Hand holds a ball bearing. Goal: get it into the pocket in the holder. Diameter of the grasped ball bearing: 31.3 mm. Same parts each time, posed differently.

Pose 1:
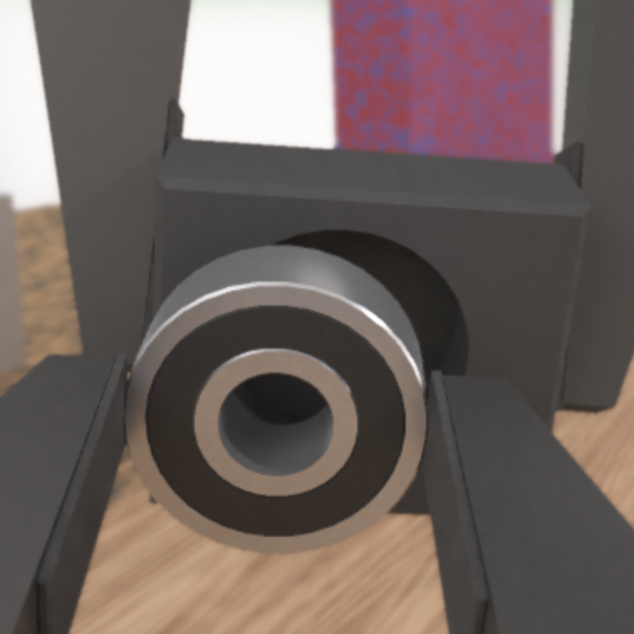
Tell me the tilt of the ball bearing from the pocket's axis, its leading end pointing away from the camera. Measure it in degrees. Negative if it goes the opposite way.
3
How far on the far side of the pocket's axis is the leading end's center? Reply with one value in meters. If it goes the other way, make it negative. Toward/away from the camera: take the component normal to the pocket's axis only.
-0.0008

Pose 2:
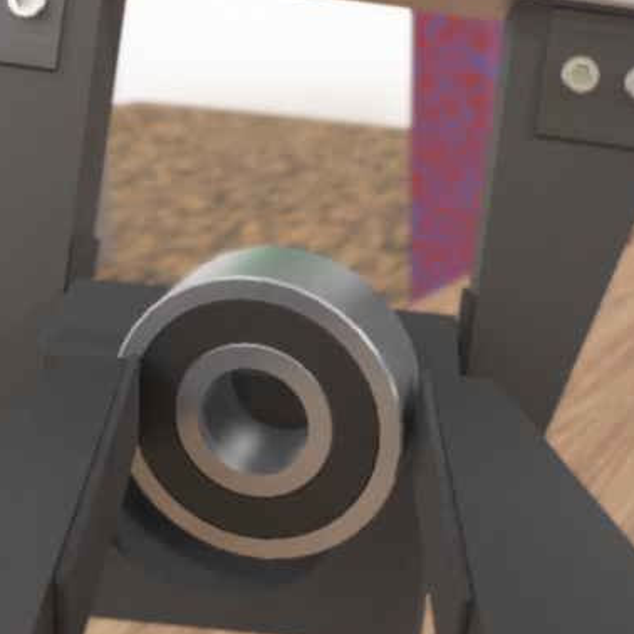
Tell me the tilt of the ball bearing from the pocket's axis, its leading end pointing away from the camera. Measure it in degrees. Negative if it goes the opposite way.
9
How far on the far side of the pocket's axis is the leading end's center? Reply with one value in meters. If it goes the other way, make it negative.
-0.0227
